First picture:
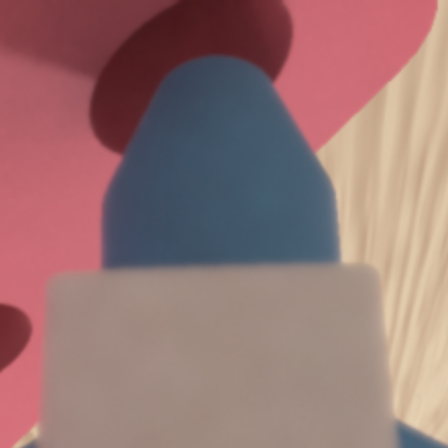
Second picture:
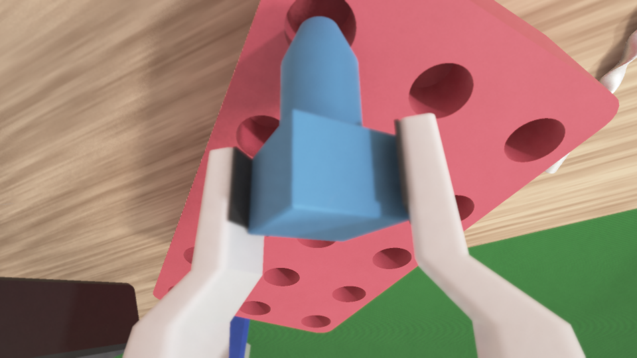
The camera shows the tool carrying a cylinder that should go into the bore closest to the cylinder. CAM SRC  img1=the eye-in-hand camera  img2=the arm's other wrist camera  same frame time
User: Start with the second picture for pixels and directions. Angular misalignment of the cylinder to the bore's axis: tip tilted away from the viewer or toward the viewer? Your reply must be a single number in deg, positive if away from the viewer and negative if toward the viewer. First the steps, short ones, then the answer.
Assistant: If it were straight, the cylinder would be seen about 22° from end-on
It's seen about 47° from end-on
Its tail end leans 47 - 22 = 25° away from the viewer, so its tip points toward the viewer
So: -25
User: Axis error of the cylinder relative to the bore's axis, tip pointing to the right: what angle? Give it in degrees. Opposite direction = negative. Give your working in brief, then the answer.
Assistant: Tip at (318, 32)
50 mm back along its center line: (323, 209)
If it were straight, that would be at (318, 150)
The difference has a component of 4.1 px to the right
At about 5.1 px/mm, that's 4.1 / 5.1 = 0.8 mm
Its tail end leans asin(0.8 / 50) = 1° that way, so its tip points to the left
So: -1
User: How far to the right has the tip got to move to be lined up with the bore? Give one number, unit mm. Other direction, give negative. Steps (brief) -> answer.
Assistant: Tip at (318, 32), bore at (320, 29)
Gap along the axis ≈ 3.3 mm
Pushed straight in, it lands at (318, 27)
Its miss has a component of 1.5 px to the left
Scale that way ≈ 3.57 px/mm
Offset = 1.5 / 3.57 = 0.4 mm
So: 0.4
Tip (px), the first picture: (215, 103)
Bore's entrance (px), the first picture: (192, 79)
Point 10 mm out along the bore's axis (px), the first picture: (240, 168)
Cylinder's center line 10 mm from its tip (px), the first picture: (218, 195)
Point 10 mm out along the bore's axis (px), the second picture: (320, 45)
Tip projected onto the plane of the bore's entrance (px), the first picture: (200, 74)
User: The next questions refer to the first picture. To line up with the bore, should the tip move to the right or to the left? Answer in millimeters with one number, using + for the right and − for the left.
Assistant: -0.8
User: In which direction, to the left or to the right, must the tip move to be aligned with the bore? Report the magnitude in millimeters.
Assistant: Left, 0.8 mm
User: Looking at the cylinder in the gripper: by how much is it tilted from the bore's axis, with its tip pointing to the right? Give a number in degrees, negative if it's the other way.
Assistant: 21
